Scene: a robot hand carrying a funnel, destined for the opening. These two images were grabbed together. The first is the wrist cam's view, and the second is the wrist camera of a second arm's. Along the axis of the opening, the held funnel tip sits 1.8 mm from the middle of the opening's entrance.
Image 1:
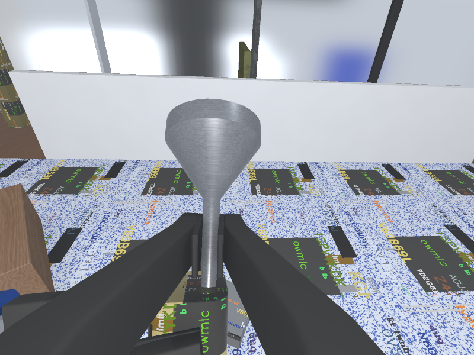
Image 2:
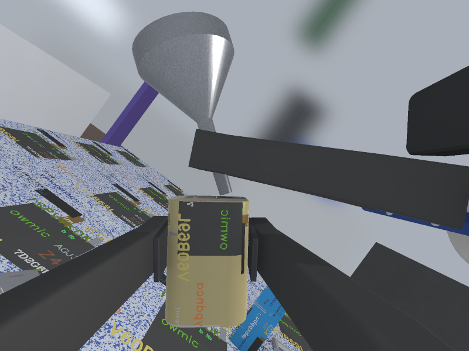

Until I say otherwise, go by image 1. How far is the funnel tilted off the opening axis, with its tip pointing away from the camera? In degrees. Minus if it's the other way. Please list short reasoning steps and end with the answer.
If it were straight, the funnel would be seen about 68° from end-on
It's seen about 86° from end-on
Its rear end leans 86 - 68 = 18° farther from the camera, so its tip points closer to the camera
So: -18
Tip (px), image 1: (208, 286)
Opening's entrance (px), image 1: (207, 289)
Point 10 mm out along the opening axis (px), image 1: (207, 266)
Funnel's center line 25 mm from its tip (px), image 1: (210, 229)
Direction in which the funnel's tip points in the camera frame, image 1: [0.00, 0.95, -0.33]
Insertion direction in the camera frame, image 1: [-0.02, 1.00, -0.02]
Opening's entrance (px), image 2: (223, 197)
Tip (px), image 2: (226, 193)
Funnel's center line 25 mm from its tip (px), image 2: (212, 147)
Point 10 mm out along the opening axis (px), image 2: (223, 177)
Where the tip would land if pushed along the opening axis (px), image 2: (226, 197)
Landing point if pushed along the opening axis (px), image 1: (208, 290)
